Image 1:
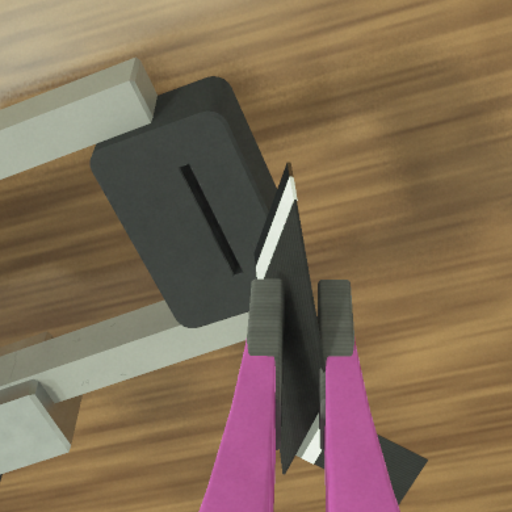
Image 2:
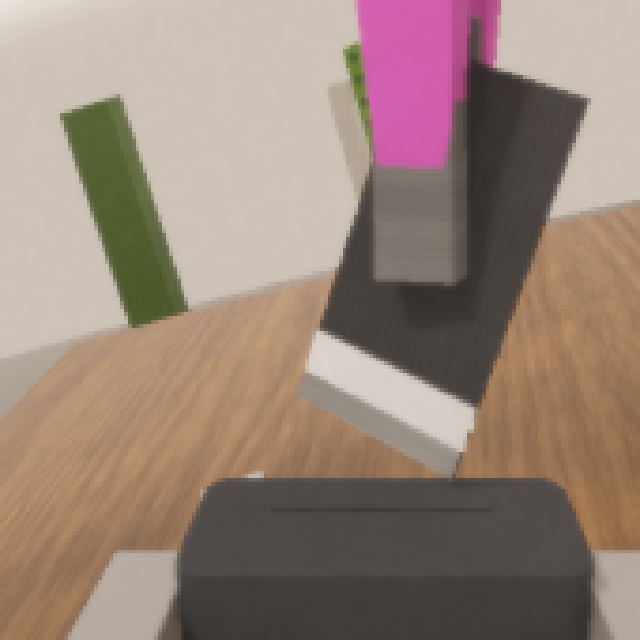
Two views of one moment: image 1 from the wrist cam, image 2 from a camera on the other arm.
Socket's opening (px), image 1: (212, 222)
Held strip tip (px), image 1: (271, 210)
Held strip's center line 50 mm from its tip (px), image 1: (303, 425)
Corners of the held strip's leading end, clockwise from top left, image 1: (286, 163), (290, 163), (257, 252), (254, 251)
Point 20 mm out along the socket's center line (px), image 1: (206, 276)
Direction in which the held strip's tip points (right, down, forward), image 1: [-0.13, -0.76, 0.64]
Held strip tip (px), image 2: (372, 435)
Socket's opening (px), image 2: (379, 508)
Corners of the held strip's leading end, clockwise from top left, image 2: (298, 396), (302, 396), (451, 477), (448, 478)
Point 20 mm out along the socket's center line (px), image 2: (379, 354)
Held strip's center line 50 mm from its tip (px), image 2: (492, 82)
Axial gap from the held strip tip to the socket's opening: 5.1 mm
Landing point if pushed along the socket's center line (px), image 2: (372, 470)
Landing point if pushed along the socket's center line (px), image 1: (271, 197)

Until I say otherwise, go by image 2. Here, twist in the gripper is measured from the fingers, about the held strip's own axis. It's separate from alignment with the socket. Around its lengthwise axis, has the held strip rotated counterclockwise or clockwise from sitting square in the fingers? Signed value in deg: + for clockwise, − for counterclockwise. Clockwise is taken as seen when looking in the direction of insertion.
16

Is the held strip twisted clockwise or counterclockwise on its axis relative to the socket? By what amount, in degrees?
Clockwise, 35°

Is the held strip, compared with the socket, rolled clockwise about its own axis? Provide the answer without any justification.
Yes

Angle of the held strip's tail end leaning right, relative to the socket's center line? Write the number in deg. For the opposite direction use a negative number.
18

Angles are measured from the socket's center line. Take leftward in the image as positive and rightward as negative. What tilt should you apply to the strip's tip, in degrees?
-18°

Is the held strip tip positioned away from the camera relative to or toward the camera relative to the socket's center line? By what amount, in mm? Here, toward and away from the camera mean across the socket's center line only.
Away, 13.9 mm

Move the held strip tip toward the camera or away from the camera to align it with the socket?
Toward

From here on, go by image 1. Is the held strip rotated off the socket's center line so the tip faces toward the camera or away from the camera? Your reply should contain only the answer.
Toward

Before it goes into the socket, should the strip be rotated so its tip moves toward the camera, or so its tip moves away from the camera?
It should be rotated so its tip moves away from the camera.
